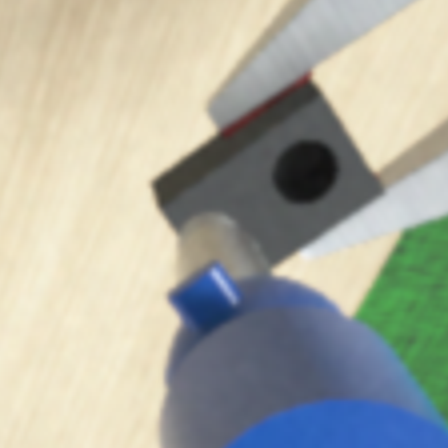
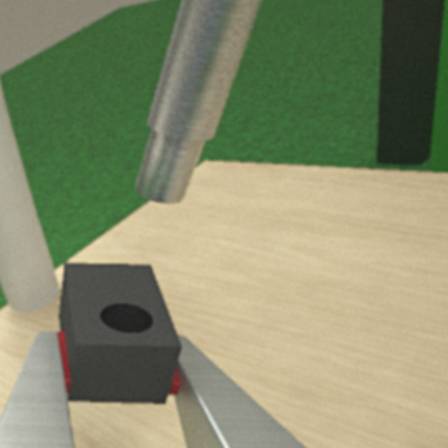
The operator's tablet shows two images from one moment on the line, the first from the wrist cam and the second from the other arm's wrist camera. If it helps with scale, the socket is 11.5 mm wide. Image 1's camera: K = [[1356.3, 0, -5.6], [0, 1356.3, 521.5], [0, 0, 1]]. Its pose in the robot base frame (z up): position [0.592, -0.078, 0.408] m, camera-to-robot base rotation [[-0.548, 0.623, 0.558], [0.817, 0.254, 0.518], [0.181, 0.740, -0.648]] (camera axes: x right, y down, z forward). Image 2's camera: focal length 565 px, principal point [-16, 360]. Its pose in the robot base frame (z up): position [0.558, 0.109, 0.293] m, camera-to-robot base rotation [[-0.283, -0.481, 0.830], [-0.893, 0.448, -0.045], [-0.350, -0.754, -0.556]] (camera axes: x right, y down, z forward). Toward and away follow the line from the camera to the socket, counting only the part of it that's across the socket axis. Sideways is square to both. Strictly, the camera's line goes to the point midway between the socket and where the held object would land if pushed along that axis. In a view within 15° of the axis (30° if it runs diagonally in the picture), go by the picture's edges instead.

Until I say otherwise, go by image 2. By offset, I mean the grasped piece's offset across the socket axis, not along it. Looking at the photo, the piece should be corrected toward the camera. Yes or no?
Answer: Yes
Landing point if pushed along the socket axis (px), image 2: [142, 274]
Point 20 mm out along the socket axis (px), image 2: [143, 233]
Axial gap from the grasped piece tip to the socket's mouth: 20.5 mm
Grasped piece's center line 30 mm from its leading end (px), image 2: [208, 40]
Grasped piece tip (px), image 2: [159, 193]
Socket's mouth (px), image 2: [126, 317]
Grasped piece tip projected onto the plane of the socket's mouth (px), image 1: [193, 206]
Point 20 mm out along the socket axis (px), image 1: [329, 208]

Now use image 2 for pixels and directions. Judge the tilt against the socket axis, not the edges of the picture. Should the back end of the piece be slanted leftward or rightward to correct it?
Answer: It should be slanted leftward.

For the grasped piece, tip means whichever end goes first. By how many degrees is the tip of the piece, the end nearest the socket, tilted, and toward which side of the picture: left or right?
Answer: 6° to the left
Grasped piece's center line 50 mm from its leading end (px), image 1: [248, 339]
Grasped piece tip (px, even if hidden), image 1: [209, 245]
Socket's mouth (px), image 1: [305, 172]
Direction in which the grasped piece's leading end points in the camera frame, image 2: [-0.10, 0.75, 0.66]
